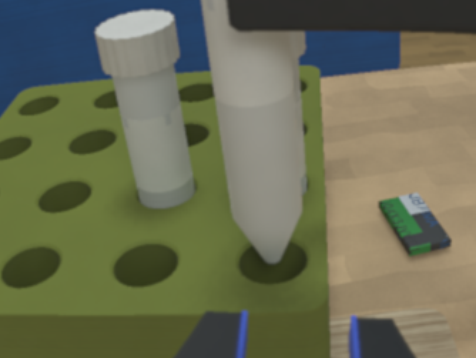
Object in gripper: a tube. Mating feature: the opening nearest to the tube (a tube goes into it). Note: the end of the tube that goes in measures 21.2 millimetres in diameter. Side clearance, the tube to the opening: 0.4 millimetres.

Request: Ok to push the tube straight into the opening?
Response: Yes. It's lined up and straight, so push it straight in.
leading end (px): (272, 257)
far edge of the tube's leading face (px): (272, 252)
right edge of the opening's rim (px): (307, 254)
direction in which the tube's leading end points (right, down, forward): [0.08, 0.80, 0.59]
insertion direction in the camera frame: [0.08, 0.80, 0.59]

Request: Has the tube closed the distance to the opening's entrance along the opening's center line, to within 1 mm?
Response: yes
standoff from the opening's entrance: 0.2 mm
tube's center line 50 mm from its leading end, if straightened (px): (257, 118)
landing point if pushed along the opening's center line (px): (272, 258)
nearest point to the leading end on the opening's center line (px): (272, 258)
